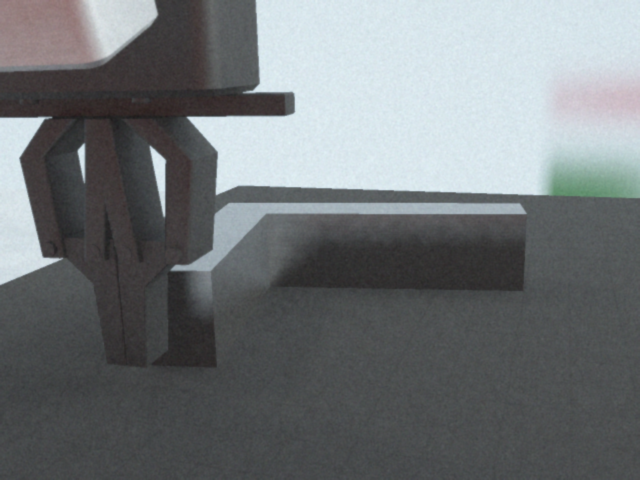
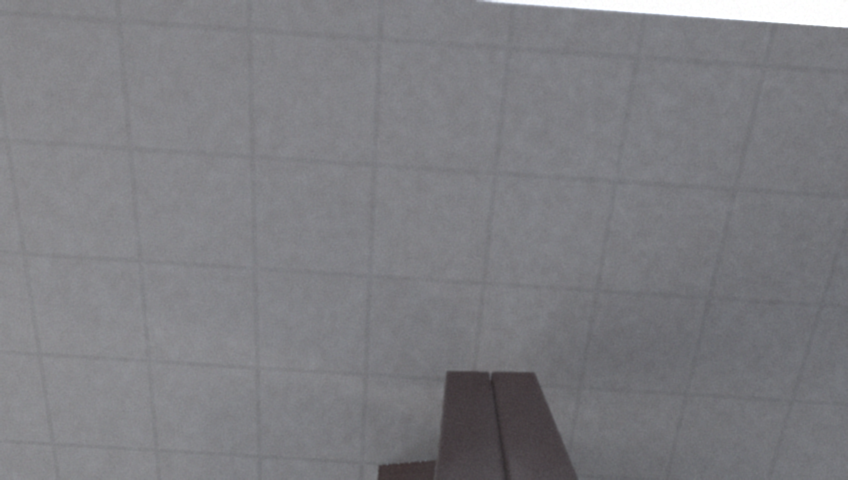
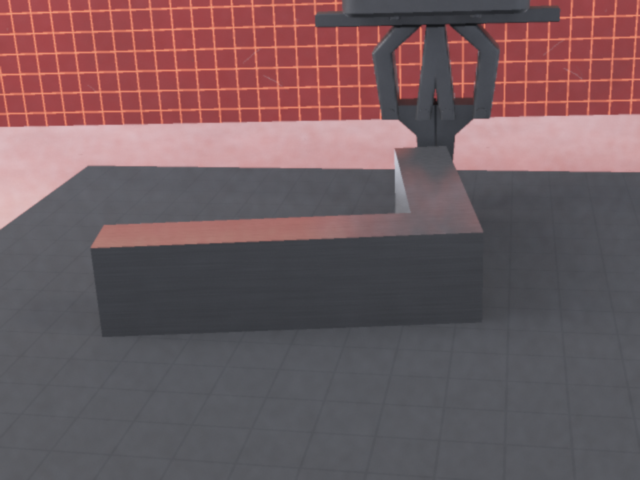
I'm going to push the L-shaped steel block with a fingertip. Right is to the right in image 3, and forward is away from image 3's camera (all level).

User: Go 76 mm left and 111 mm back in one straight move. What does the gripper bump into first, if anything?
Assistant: The L-shaped steel block
